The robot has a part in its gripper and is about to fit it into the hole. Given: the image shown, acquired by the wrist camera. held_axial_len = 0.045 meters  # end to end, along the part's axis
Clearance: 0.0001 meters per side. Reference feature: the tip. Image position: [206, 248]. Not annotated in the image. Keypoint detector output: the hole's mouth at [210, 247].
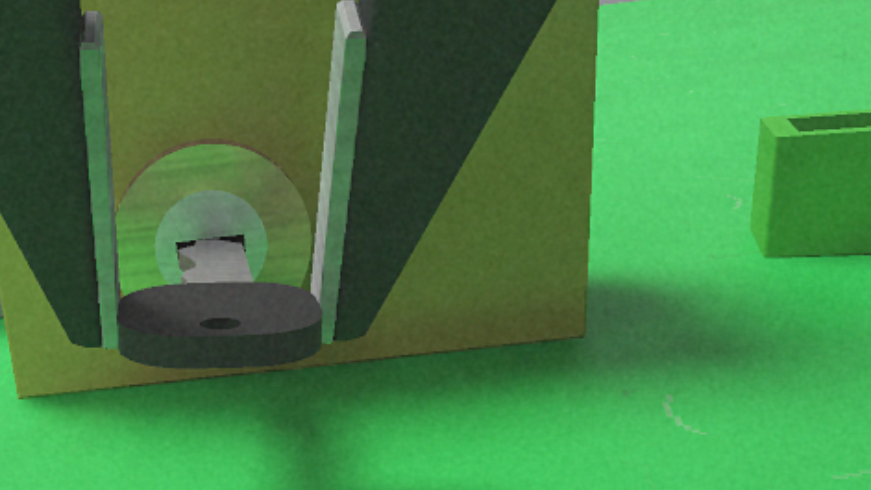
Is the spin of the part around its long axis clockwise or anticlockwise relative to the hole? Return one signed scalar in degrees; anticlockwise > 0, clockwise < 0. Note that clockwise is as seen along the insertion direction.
-5
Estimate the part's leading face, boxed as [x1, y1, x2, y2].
[196, 239, 216, 256]
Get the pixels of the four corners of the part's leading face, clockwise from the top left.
[196, 240], [216, 239], [216, 255], [196, 256]
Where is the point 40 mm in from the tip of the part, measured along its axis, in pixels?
[220, 336]
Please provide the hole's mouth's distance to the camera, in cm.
14.9 cm
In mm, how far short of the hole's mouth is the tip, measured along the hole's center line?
Unclear from nearly end-on: probably 0 to 13 mm. A look from the side would settle it.
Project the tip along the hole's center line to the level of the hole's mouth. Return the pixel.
[206, 244]
